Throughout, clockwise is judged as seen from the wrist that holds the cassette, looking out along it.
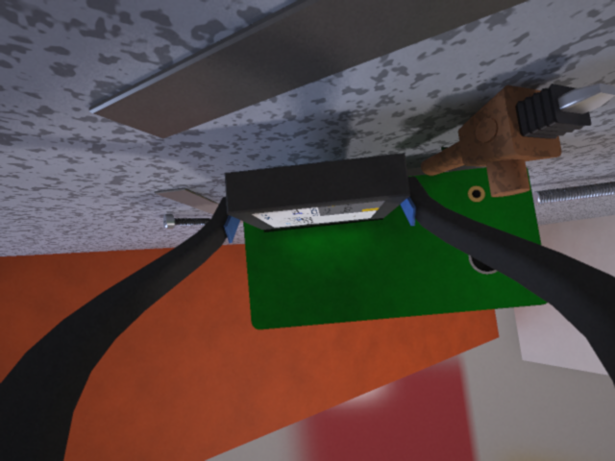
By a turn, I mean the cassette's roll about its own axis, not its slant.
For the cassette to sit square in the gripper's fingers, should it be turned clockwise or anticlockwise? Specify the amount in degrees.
0°
